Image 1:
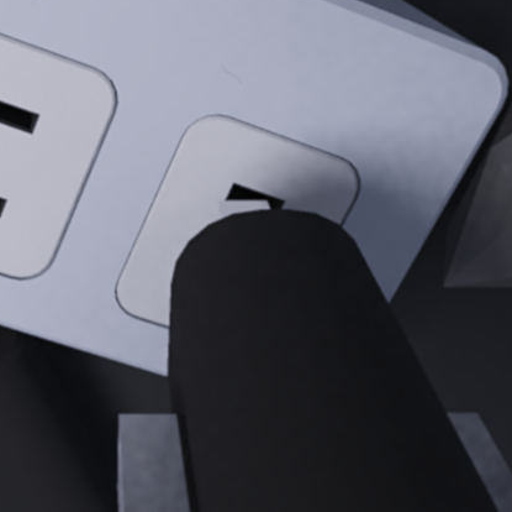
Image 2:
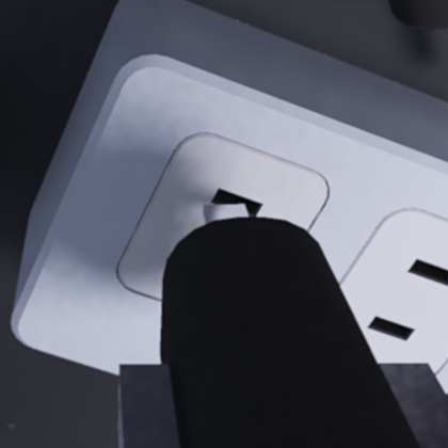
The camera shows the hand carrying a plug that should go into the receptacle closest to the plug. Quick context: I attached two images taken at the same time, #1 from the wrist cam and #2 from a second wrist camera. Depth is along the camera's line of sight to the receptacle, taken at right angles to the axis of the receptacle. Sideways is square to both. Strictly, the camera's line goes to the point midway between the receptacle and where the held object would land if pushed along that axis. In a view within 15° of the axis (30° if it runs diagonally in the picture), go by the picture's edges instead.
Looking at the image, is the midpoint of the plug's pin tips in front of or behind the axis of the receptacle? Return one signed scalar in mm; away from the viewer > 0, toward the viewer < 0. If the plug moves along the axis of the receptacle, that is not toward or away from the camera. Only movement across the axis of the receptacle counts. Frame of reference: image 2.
0

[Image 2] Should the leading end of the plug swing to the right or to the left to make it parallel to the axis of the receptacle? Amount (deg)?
Right, 2 deg

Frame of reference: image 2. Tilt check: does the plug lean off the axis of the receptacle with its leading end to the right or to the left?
Left

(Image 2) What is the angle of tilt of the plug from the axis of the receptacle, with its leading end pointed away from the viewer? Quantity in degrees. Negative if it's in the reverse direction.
+2

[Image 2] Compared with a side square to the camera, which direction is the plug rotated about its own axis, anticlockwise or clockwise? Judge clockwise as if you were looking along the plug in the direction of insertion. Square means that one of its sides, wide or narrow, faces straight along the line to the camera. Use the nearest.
Clockwise

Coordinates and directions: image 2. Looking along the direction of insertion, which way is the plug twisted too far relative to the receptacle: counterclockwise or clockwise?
counterclockwise

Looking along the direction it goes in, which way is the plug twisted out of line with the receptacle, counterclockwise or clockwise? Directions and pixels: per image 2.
It's twisted 21° counterclockwise out of line.
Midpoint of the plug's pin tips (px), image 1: (238, 246)
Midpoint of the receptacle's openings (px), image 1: (235, 240)
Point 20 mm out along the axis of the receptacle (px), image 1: (266, 316)
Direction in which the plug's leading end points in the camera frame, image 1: [0.01, -0.44, 0.90]
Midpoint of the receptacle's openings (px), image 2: (219, 234)
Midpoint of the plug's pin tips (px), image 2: (220, 242)
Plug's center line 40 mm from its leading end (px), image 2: (272, 426)
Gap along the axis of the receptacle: 2 mm
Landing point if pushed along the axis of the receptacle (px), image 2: (219, 235)
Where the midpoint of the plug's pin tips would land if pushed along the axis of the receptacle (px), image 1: (235, 239)
